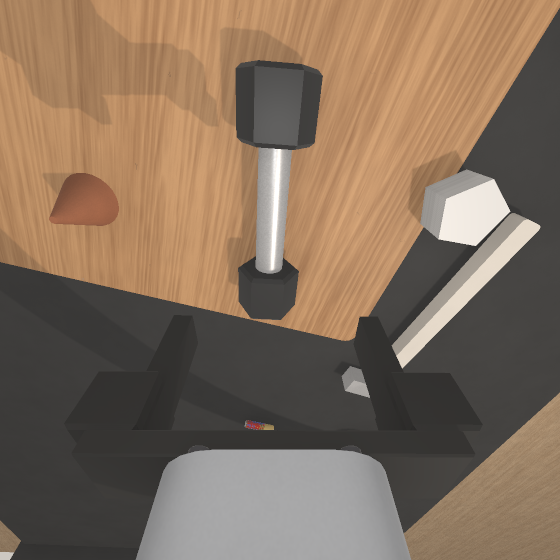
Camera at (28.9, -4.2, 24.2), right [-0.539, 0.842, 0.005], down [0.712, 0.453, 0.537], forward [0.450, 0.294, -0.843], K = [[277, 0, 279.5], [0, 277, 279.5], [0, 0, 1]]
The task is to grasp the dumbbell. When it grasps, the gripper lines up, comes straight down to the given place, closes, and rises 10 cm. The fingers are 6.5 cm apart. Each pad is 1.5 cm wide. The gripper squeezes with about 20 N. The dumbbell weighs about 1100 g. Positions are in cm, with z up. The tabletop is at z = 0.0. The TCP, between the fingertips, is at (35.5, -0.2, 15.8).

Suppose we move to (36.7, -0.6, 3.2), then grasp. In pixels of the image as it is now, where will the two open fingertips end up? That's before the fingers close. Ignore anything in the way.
(224, 228) and (305, 229)

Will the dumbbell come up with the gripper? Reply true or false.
false

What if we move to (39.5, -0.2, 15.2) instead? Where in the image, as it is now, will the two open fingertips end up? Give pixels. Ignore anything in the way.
(165, 373) and (298, 374)

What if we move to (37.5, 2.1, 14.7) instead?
(227, 359) and (358, 360)
